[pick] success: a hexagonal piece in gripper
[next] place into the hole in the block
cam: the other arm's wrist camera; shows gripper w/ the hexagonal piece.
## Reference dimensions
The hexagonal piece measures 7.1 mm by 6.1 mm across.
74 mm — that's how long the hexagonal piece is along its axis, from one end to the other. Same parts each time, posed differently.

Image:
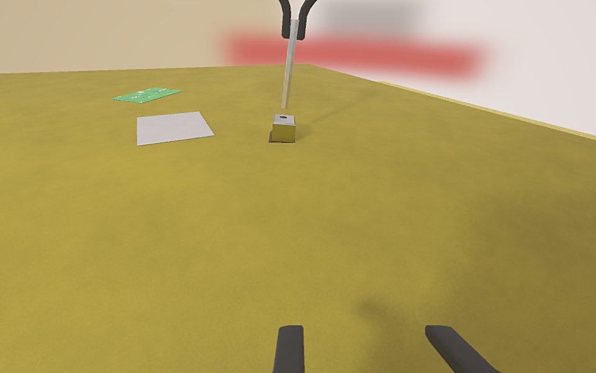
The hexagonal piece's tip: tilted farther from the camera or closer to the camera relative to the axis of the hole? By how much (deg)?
0 degrees

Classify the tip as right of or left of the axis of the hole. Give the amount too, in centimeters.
Right, 0.03 cm

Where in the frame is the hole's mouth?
(283, 117)

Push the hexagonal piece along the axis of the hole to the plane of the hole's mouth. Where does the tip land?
(283, 118)

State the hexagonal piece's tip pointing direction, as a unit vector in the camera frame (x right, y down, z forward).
[-0.15, 0.86, 0.49]

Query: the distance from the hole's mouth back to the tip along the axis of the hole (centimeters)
1.05 cm

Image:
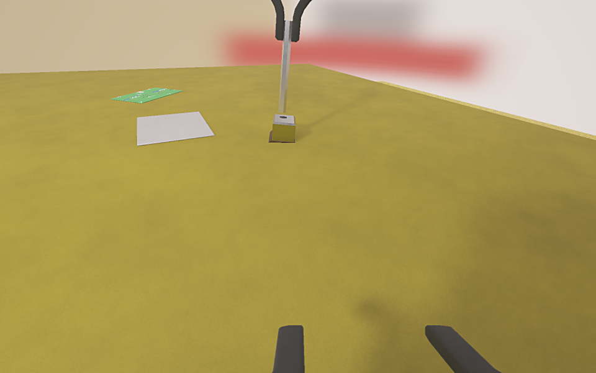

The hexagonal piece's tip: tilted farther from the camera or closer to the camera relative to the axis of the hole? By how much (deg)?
Closer, 2 degrees

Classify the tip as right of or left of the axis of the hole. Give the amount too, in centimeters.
Left, 0.17 cm

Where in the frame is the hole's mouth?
(283, 117)

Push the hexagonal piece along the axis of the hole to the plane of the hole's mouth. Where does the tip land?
(281, 121)

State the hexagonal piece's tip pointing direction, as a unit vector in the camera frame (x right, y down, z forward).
[-0.10, 0.88, 0.46]

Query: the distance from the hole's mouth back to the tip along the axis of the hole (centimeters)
0.88 cm

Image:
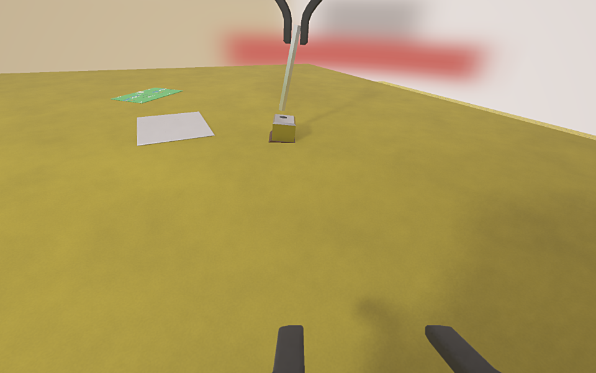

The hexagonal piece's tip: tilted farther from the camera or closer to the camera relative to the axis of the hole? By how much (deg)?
Closer, 1 degree

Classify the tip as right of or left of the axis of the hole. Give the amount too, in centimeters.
Left, 0.22 cm

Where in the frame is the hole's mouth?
(283, 117)

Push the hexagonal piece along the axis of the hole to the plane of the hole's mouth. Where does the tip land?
(281, 116)

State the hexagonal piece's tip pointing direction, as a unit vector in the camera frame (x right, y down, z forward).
[-0.21, 0.85, 0.47]

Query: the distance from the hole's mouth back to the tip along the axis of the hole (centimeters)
0.69 cm

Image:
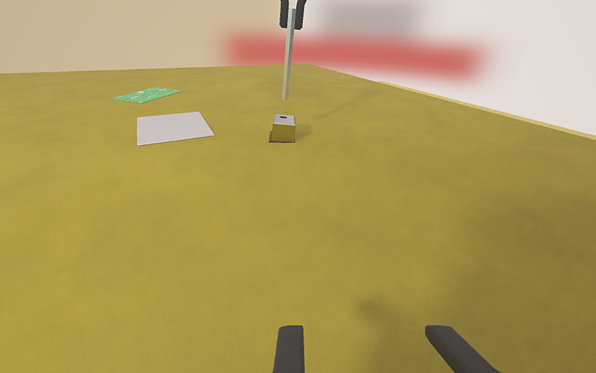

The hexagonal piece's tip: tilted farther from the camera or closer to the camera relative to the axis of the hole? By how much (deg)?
0 degrees

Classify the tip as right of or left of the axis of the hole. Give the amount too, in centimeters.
0.00 cm

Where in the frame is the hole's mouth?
(283, 117)

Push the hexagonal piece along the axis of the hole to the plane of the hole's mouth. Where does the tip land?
(283, 117)

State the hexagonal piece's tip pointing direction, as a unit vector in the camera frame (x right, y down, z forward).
[-0.11, 0.86, 0.49]

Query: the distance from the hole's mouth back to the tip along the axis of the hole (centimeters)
1.79 cm

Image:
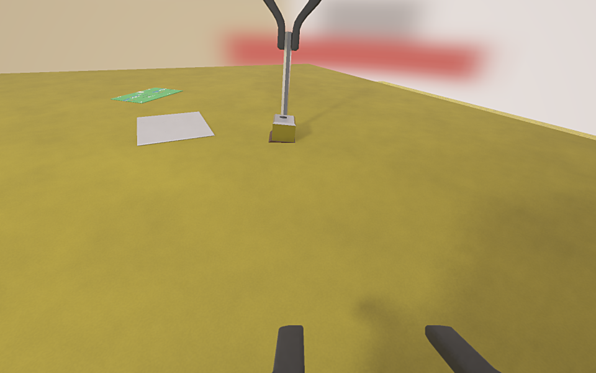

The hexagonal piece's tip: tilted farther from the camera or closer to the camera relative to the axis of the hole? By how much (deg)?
Closer, 12 degrees

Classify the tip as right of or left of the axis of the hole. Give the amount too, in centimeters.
Right, 0.09 cm

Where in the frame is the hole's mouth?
(283, 117)

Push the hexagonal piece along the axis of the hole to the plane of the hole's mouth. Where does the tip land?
(284, 116)

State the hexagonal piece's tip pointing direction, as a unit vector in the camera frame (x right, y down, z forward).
[-0.07, 0.95, 0.31]

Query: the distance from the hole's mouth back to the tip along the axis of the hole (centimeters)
0.15 cm

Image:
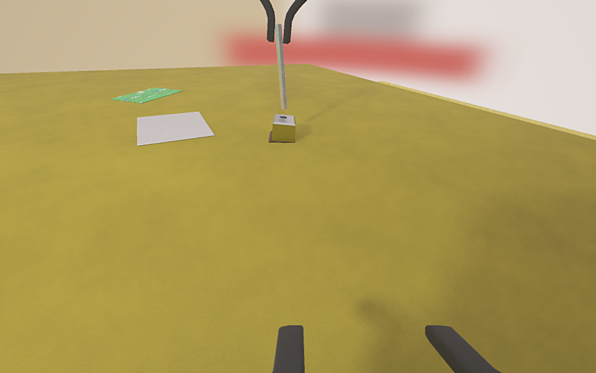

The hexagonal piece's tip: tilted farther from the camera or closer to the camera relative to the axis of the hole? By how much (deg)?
Closer, 5 degrees

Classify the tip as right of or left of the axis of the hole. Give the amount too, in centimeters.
Right, 0.02 cm

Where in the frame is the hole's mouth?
(283, 117)

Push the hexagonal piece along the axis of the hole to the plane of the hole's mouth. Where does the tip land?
(283, 114)

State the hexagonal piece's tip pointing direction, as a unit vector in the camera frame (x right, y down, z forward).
[0.05, 0.90, 0.43]

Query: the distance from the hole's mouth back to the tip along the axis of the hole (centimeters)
0.64 cm
